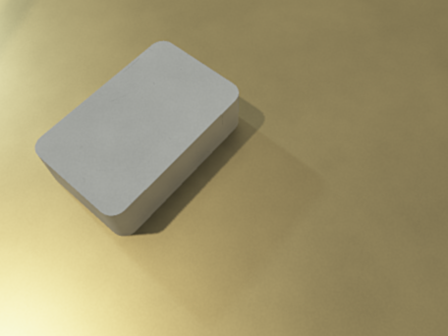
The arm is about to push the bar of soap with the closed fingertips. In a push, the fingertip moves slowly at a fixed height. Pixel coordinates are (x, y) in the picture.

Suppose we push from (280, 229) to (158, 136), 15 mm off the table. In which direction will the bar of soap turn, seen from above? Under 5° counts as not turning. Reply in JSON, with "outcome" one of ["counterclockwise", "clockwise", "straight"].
{"outcome": "straight"}
